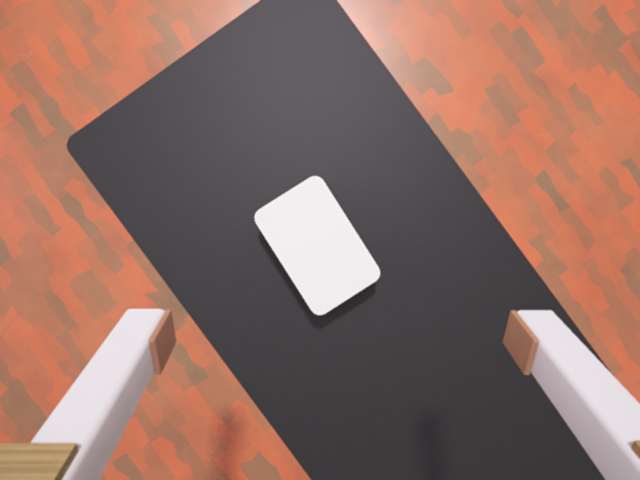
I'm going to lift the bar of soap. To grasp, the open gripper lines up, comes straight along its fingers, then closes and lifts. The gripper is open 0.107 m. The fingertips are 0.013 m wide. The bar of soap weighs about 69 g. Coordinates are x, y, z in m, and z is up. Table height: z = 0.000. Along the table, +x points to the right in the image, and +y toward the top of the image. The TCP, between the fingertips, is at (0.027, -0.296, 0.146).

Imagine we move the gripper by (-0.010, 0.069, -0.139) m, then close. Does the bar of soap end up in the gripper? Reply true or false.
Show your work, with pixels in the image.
Open fingertips: (231, 180) and (391, 181)
Their height above the table: 0.007 m
Way in: clear.
The fingers overlap it by 0.020 m from their tips.
They meet a corner or a slope.
That's too steep for friction to hold.
Answer: false
